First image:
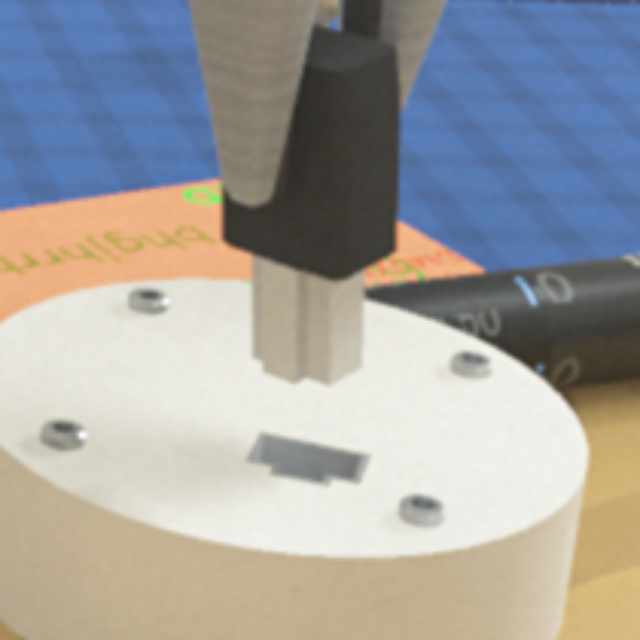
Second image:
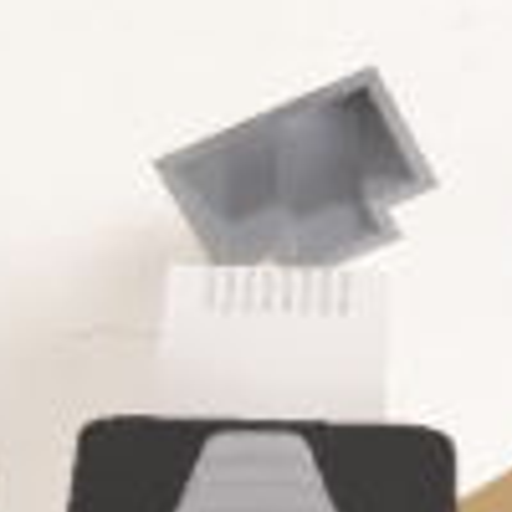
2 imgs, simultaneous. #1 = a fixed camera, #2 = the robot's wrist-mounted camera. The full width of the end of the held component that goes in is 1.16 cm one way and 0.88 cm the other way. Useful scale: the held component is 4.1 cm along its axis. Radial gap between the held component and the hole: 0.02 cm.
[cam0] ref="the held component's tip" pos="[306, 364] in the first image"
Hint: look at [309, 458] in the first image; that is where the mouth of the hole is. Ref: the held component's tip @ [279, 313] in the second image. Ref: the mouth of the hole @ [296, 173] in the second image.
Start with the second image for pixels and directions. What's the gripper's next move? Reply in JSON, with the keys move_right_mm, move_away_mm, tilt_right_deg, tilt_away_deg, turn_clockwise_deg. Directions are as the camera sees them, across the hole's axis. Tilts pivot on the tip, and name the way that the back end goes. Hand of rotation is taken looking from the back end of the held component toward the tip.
{"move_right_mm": 1.3, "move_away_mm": -1.2, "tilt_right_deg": 4, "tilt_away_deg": -5, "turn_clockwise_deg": -26}
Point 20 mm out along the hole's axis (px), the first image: [328, 305]
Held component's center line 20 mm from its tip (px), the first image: [309, 209]
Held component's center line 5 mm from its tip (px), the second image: [275, 374]
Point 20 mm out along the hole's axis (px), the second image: [306, 379]
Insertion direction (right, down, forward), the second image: [-0.02, -0.55, 0.84]
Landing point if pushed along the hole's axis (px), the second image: [274, 191]
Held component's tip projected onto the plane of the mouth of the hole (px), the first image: [294, 457]
